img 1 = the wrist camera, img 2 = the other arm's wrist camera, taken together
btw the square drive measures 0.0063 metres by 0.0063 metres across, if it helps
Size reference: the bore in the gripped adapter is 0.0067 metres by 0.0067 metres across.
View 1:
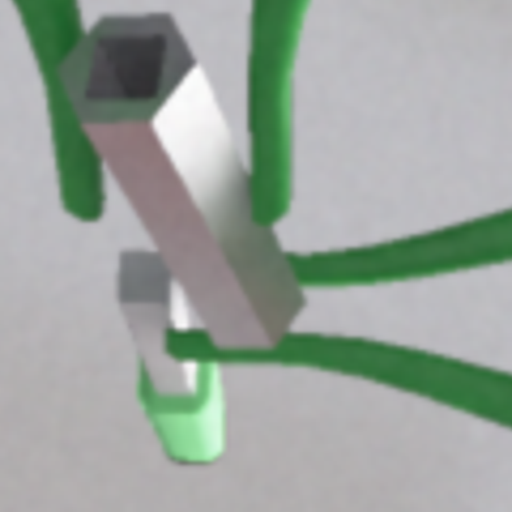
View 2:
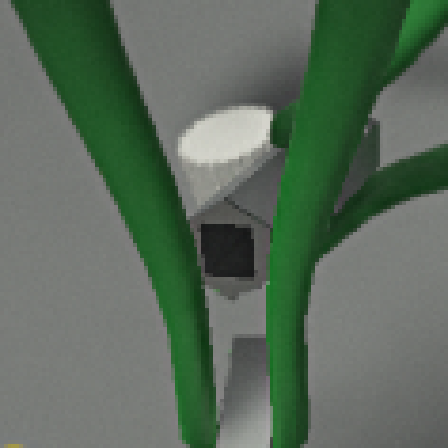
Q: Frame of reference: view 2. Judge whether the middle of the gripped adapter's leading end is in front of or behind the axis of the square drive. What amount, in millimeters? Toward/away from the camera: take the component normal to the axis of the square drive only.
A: in front, 11.9 mm

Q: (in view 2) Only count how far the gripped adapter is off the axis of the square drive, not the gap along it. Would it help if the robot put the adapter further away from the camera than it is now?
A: Yes

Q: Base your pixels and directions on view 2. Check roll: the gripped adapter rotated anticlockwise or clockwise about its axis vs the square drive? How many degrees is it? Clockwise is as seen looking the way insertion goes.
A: clockwise, 3 deg

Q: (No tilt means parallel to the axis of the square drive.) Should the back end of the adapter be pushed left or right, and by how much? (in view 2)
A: Left, 16°

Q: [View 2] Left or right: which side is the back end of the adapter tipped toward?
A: Right

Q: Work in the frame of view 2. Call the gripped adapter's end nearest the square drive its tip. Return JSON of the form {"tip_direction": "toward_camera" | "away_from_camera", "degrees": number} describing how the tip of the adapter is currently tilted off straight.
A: {"tip_direction": "toward_camera", "degrees": 11}
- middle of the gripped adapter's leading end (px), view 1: [251, 303]
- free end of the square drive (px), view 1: [145, 276]
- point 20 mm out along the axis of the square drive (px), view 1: [133, 238]
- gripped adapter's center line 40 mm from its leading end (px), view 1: [156, 124]
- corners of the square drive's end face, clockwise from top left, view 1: [119, 249], [173, 251], [170, 304], [116, 302]
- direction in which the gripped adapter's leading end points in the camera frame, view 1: [0.20, 0.49, 0.85]
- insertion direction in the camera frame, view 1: [-0.03, 0.27, 0.96]
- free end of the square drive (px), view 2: [259, 356]
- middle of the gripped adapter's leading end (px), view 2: [227, 251]
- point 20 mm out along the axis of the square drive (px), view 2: [272, 265]
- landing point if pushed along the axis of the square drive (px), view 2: [224, 271]
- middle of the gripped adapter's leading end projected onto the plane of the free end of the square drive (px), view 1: [251, 309]
